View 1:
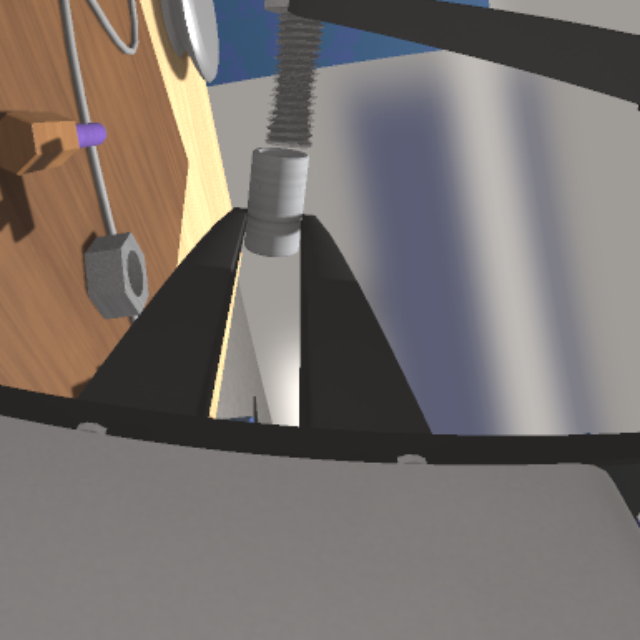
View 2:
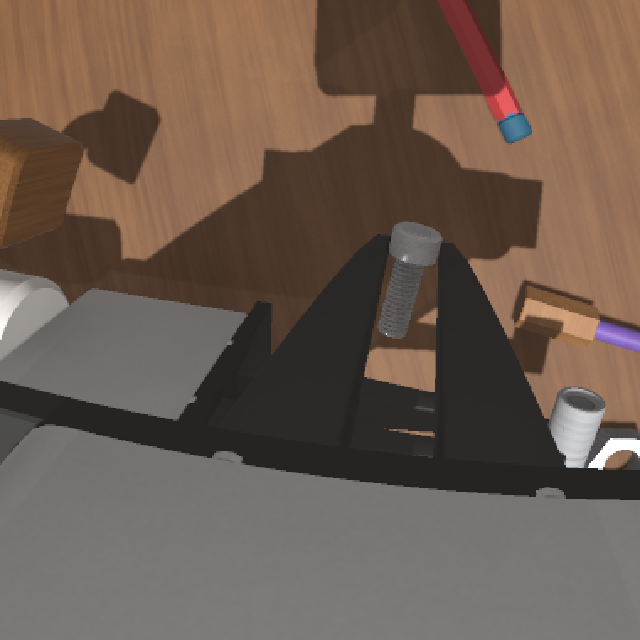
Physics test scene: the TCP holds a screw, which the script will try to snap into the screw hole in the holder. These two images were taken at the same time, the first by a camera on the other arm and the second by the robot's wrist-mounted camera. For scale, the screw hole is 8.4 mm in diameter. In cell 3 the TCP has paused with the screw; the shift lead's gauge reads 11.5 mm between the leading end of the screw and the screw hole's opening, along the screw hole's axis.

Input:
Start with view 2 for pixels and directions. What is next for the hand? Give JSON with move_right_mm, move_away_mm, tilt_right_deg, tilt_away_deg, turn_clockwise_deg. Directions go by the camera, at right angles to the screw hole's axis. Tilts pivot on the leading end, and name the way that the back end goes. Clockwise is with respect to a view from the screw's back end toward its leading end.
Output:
{"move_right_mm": 55.2, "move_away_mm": 11.6, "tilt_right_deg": -4, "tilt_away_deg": -1, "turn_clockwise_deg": 0}
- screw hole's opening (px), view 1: (281, 152)
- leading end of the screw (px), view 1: (288, 144)
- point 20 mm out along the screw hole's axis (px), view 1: (289, 74)
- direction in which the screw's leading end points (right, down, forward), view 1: [-0.10, 0.98, 0.17]
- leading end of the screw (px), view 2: (391, 330)
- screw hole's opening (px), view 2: (582, 398)
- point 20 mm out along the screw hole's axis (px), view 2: (603, 336)
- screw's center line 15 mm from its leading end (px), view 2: (405, 279)
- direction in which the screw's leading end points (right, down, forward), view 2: [-0.26, 0.92, 0.28]
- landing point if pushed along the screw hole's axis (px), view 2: (384, 368)
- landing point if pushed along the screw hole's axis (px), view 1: (281, 212)

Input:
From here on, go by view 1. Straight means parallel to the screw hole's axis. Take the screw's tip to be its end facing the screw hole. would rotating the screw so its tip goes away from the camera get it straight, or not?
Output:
yes
